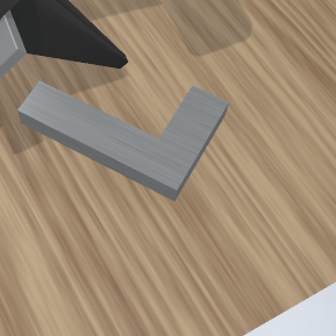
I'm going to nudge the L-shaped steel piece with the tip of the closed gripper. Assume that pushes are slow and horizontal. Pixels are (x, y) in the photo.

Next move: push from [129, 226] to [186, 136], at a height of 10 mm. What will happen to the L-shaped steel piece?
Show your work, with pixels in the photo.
In the photo, it goes mostly up.
The center of mass is at [130, 135].
The push's line passes right of the center of mass.
Pushing up, right of the center of mass, turns it counterclockwise.
Answer: It slides, and turns counterclockwise by about 30° (seen from above).
